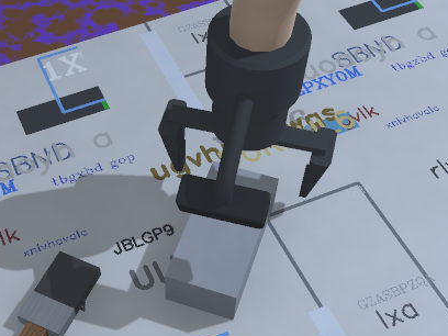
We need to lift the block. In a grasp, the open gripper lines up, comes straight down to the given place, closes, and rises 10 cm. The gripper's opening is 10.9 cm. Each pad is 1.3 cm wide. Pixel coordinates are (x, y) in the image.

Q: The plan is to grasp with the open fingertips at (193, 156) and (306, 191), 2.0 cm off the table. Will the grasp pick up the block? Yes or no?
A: No
